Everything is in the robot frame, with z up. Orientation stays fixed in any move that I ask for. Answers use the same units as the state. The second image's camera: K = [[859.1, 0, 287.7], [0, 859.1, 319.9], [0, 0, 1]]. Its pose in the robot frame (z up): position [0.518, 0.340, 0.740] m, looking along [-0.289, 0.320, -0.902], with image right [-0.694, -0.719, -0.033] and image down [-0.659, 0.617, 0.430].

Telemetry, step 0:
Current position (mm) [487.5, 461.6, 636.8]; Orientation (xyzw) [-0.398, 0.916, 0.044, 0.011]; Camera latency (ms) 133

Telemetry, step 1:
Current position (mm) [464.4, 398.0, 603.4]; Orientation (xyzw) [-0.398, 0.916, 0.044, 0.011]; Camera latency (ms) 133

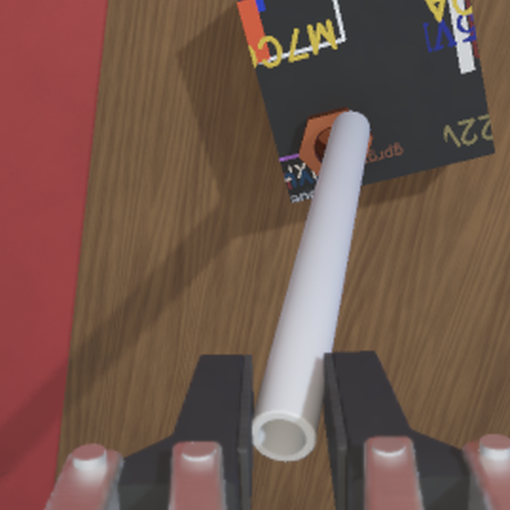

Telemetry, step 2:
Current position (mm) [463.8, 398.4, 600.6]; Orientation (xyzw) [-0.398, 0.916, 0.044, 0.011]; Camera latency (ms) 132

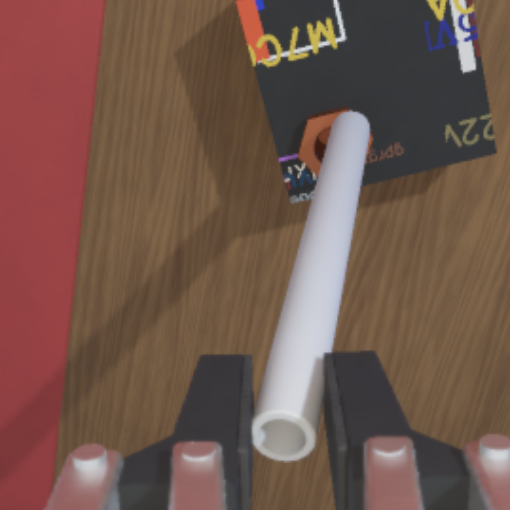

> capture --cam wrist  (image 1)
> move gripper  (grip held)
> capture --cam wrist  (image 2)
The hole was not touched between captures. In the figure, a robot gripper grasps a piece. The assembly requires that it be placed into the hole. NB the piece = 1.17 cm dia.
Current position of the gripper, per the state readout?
[463.8, 398.4, 600.6]
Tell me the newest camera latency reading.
132 ms
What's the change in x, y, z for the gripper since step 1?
[-0.6, 0.4, -2.8]
